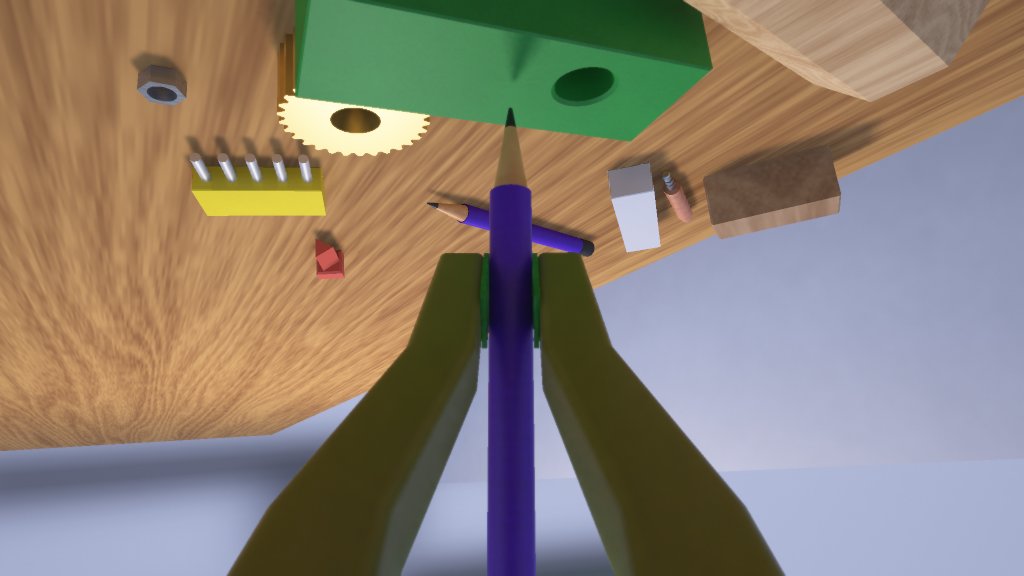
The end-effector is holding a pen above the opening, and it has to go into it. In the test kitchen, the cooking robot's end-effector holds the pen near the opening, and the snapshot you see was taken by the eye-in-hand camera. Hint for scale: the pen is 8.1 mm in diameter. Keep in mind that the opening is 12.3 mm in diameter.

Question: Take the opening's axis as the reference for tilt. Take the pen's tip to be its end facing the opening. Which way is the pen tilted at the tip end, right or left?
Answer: Right
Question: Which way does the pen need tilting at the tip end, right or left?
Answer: Left
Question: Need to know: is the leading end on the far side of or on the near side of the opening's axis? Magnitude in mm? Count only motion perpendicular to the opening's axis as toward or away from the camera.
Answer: Near side, 2.8 mm
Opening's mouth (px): (584,87)
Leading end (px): (510,108)
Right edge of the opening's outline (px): (614,83)
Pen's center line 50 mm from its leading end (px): (510,355)
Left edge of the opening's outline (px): (554,92)
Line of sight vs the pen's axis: 59°
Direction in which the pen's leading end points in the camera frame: [0.00, -0.96, 0.27]
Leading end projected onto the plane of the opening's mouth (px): (508,91)
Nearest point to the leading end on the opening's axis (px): (587,104)
